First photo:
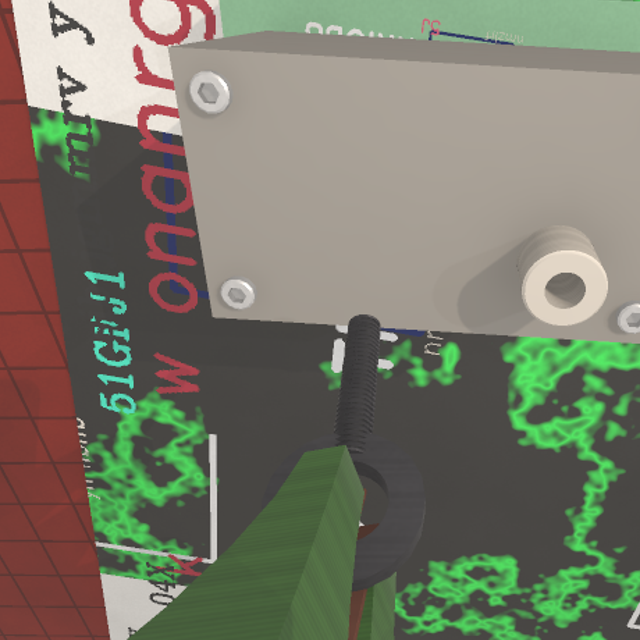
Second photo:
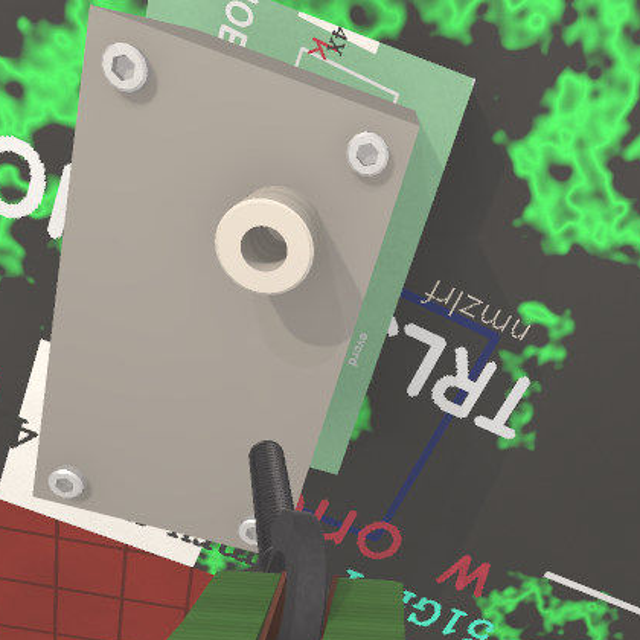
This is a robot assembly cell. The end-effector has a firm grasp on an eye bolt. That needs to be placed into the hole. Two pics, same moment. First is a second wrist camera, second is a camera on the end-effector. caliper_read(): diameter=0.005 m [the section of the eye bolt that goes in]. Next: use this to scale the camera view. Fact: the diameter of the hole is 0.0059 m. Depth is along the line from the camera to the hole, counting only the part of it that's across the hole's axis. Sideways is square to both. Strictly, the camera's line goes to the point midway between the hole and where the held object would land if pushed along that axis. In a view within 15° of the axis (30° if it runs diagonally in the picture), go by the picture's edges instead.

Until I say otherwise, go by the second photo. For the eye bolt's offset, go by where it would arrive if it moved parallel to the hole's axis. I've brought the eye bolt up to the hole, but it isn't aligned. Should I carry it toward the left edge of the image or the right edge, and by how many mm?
The left edge, 12.3 mm
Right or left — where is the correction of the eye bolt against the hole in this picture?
Left
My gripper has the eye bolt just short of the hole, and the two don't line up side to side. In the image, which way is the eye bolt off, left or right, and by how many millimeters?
Right, 12.3 mm
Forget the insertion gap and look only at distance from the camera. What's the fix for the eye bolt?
Move it toward the camera.
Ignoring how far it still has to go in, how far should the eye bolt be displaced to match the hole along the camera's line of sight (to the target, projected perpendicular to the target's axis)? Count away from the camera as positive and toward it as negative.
-27.3 mm
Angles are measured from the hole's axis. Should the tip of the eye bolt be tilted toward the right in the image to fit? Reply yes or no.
yes
